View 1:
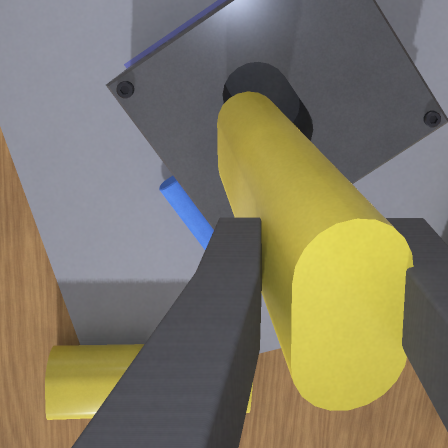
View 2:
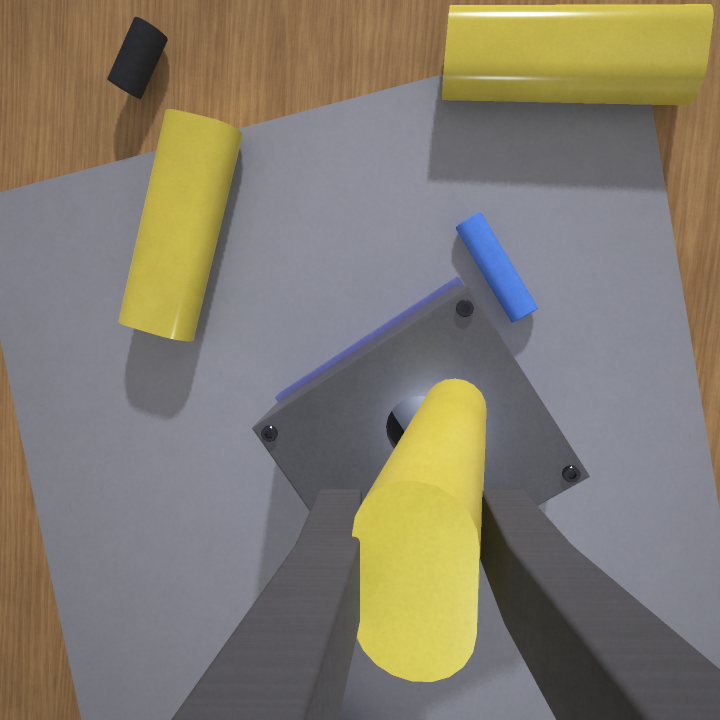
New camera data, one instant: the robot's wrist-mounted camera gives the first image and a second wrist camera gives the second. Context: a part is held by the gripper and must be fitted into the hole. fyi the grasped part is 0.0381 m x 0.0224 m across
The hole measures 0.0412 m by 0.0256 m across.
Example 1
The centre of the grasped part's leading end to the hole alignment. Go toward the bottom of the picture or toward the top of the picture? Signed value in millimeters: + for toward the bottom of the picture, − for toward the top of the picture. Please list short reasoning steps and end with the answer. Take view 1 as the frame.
Tip at (248, 142), hole at (268, 112)
Gap along the axis ≈ 9.4 mm
Pushed straight in, it lands at (247, 135)
Its miss has a component of 23.1 px toward the bottom of the picture
Scale that way ≈ 2.56 px/mm
Offset = 23.1 / 2.56 = 9.0 mm
Answer: -9.0
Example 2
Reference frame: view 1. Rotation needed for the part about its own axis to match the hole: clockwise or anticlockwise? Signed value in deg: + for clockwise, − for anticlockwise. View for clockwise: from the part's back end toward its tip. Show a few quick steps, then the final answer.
Across its tip, its midline runs from (217, 144) to (278, 140)
Matched to the hole, that would run from (223, 160) to (273, 124)
So it's rolled about 34° clockwise
Answer: -34
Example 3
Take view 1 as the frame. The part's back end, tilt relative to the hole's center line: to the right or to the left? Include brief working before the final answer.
Tip at (248, 142)
50 mm back along its center line: (280, 197)
If it were straight, that would be at (253, 195)
The difference has a component of 27.6 px to the right
At about 3.66 px/mm, that's 27.6 / 3.66 = 7.5 mm
Its back end leans asin(7.5 / 50) = 9° that way, so its tip points to the left
Answer: Right
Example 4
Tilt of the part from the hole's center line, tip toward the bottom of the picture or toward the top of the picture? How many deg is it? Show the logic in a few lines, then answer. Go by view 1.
Tip at (248, 142)
50 mm back along its center line: (280, 197)
If it were straight, that would be at (253, 195)
The difference has a component of 3.9 px toward the bottom of the picture
At about 3.47 px/mm, that's 3.9 / 3.47 = 1.1 mm
Its back end leans asin(1.1 / 50) = 1° that way, so its tip points toward the top of the picture
Answer: 1° up
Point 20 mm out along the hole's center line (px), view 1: (272, 125)
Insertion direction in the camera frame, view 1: [-0.05, -0.18, 0.98]
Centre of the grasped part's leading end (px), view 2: (454, 430)
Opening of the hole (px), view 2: (430, 445)
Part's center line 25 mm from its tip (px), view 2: (448, 450)
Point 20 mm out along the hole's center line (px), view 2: (432, 463)
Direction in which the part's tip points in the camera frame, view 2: [0.24, -0.14, 0.96]
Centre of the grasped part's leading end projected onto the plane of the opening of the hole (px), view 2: (452, 423)
